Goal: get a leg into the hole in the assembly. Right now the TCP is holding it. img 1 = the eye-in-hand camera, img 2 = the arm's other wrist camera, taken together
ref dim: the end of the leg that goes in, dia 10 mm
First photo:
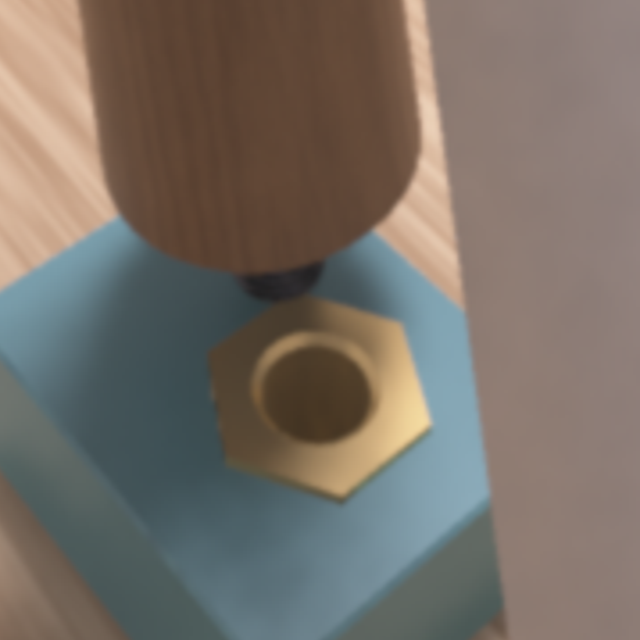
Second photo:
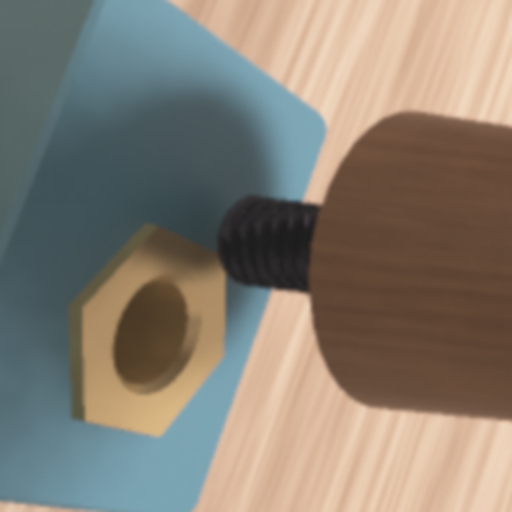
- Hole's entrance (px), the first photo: (316,387)
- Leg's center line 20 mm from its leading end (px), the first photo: (259,126)
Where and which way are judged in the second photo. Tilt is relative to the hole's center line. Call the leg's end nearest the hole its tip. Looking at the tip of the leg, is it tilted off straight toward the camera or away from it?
Away
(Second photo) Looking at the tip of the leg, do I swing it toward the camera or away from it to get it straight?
Toward
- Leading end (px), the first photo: (278,265)
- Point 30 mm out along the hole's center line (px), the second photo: (442,395)
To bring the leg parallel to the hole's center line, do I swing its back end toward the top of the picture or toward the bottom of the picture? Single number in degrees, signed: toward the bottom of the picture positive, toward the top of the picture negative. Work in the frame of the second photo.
+4.1
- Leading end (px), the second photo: (247,240)
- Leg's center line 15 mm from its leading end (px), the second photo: (377,257)
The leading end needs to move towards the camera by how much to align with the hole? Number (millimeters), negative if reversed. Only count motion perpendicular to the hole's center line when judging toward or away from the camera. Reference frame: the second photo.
+7
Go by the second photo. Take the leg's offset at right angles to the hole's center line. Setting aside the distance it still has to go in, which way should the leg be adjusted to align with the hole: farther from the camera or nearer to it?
Nearer
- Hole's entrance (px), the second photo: (159,334)
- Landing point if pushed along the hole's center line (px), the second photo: (231,237)
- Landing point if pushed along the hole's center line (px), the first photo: (278,277)
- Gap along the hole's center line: 2 mm
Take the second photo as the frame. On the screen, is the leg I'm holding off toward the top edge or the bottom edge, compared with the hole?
top
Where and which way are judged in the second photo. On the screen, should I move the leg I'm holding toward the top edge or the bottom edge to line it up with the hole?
bottom
